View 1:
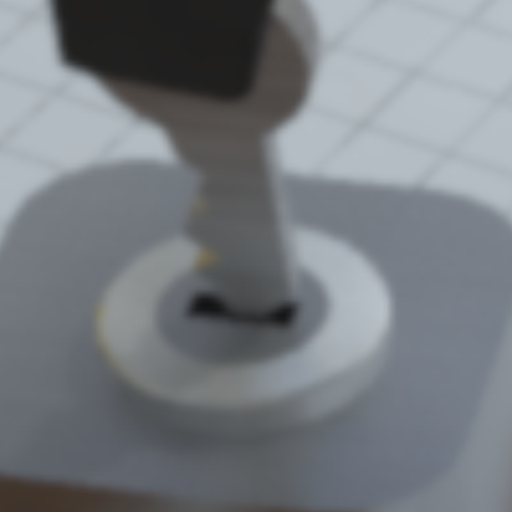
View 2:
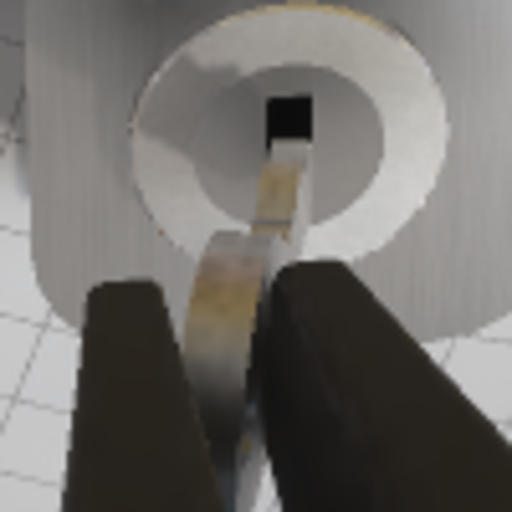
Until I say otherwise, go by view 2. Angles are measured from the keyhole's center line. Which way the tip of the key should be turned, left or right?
It should be turned to the left.
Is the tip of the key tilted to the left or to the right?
The tip is tilted to the right.
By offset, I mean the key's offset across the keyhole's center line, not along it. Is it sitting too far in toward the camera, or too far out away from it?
Too far out away from it
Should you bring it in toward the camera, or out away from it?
In toward the camera
